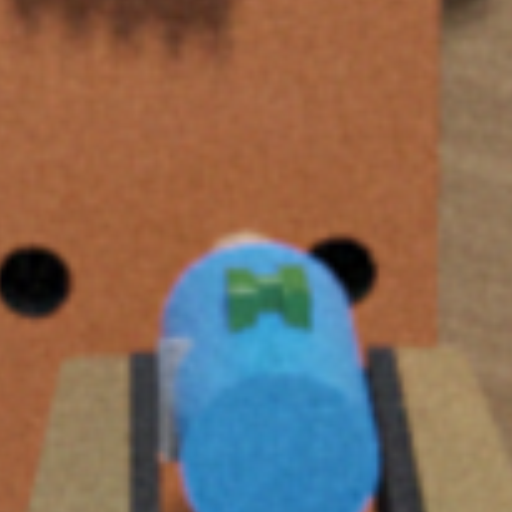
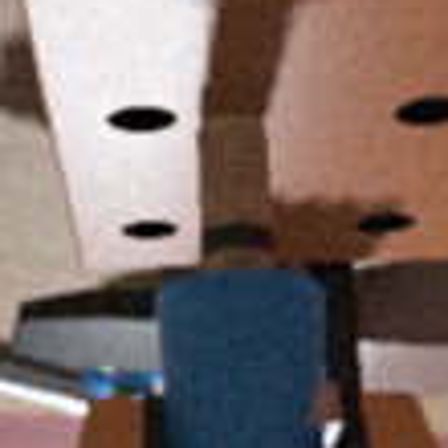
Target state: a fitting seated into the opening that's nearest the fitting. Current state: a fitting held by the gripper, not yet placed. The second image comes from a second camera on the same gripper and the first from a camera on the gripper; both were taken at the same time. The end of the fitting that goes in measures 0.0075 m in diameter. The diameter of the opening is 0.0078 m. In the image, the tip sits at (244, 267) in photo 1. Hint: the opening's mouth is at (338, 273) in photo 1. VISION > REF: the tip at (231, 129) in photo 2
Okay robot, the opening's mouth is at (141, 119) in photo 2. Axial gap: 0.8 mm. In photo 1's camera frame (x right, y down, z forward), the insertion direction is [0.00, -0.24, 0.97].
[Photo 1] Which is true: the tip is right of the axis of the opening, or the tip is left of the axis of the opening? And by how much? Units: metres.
Left, 0.009 m

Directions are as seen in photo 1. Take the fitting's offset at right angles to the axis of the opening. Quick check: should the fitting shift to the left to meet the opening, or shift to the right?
It should shift to the right.

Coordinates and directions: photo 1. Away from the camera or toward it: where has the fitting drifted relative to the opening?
Toward it

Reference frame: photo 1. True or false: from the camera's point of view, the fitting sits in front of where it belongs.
True

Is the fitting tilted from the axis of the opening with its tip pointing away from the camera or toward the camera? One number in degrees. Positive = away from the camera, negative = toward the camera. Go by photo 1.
0

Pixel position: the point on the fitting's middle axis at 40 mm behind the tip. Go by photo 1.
(276, 441)

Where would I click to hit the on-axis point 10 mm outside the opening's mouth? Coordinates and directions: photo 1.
(350, 307)

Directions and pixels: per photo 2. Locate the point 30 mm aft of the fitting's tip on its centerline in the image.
(244, 412)

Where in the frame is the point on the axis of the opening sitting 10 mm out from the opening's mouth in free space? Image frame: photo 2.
(143, 209)

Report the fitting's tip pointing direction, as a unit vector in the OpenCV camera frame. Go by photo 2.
[-0.02, -0.93, 0.36]

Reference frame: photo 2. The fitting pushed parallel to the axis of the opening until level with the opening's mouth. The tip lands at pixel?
(231, 121)

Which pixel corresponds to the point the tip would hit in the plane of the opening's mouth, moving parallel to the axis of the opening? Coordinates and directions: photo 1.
(243, 264)

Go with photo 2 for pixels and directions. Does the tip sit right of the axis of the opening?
Yes
